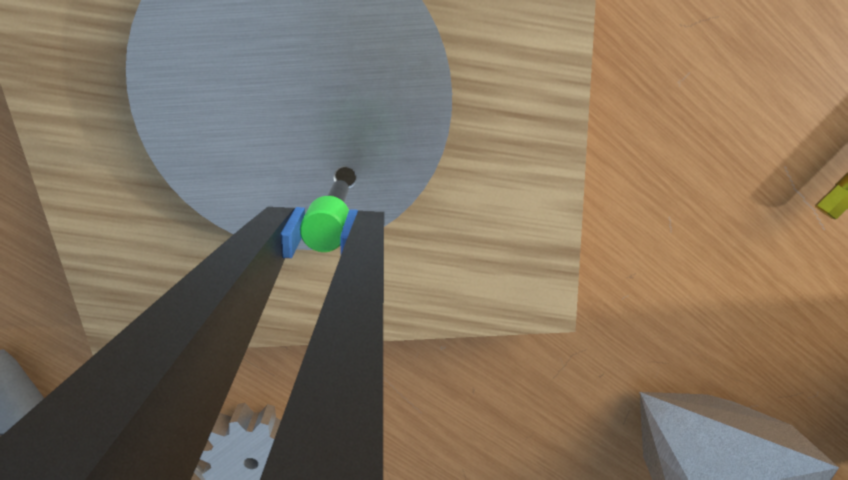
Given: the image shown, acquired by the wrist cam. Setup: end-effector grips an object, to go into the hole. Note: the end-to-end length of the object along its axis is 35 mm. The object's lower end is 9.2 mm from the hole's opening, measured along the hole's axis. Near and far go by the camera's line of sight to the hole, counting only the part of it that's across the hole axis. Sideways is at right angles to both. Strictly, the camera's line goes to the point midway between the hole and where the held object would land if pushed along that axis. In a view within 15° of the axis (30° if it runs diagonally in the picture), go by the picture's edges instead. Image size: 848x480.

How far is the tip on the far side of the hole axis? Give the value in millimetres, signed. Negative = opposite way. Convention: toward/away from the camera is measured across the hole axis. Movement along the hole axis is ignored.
0.8

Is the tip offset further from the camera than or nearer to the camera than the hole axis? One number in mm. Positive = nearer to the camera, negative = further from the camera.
-0.8
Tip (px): (340, 188)
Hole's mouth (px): (345, 177)
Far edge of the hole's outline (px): (341, 186)
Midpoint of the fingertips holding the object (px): (327, 219)
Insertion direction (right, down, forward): [0.00, -0.40, 0.92]
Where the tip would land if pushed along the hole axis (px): (343, 179)
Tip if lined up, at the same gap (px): (341, 186)
